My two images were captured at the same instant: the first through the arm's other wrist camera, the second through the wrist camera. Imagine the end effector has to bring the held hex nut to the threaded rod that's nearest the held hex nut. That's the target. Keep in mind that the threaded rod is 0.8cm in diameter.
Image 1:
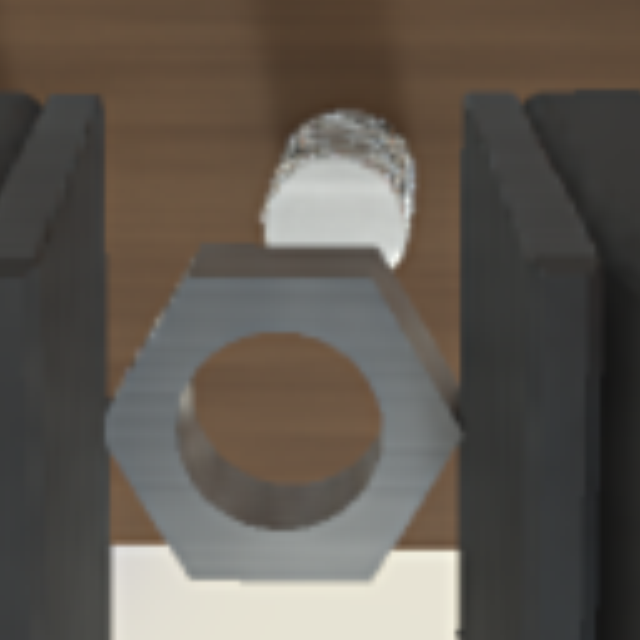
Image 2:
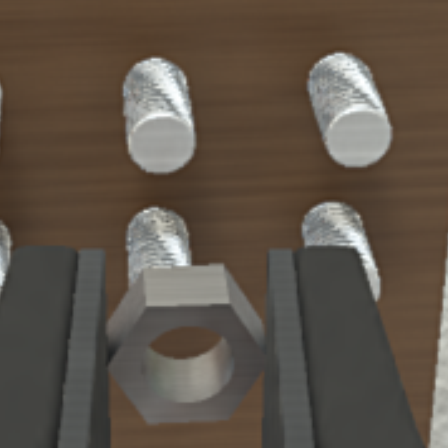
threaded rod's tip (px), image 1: [335, 226]
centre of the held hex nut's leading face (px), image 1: [290, 390]
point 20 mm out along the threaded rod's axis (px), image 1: [313, 309]
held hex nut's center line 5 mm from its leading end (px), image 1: [282, 420]
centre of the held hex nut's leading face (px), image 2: [183, 322]
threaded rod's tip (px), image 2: [161, 144]
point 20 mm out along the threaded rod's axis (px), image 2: [172, 234]
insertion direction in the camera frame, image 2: [-0.07, -0.49, 0.87]
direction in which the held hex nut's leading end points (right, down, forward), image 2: [-0.07, -0.49, 0.87]
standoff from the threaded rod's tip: 36 mm
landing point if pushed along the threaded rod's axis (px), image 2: [162, 145]
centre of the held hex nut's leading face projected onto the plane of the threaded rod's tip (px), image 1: [333, 224]
